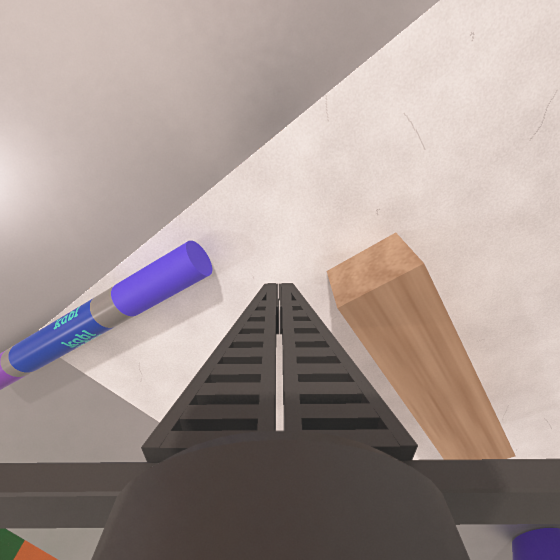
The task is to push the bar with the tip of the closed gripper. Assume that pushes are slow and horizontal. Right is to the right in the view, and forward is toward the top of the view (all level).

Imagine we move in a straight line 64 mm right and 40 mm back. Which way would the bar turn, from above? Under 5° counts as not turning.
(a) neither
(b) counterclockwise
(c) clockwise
c

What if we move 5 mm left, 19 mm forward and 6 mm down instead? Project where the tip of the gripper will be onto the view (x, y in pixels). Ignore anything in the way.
(265, 248)

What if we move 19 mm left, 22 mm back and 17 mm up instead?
(231, 366)
